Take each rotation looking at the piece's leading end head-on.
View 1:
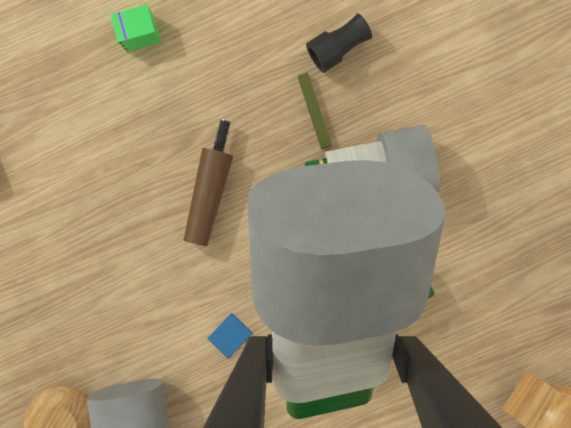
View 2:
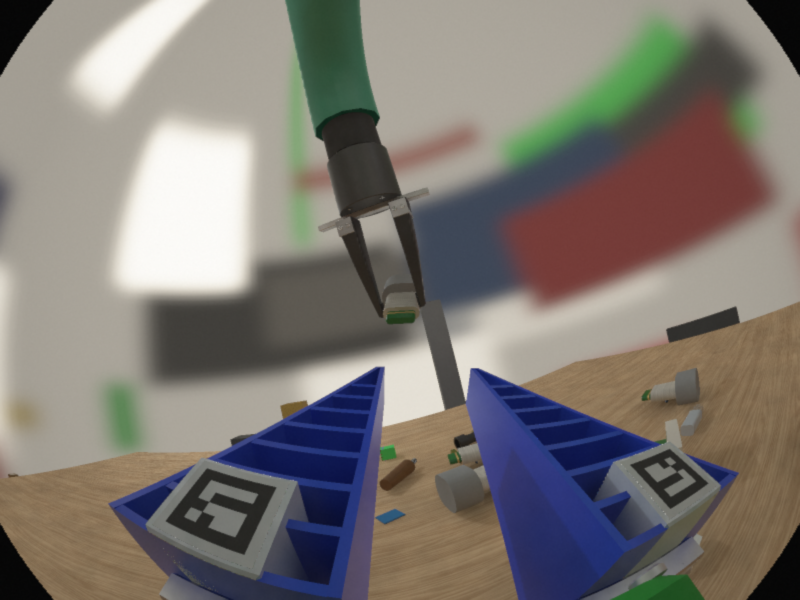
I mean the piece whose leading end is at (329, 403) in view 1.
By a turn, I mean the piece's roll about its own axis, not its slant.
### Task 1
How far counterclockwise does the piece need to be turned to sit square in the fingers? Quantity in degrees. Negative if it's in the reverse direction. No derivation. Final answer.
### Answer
14.1
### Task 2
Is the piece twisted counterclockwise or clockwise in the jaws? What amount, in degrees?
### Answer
clockwise, 14.1°
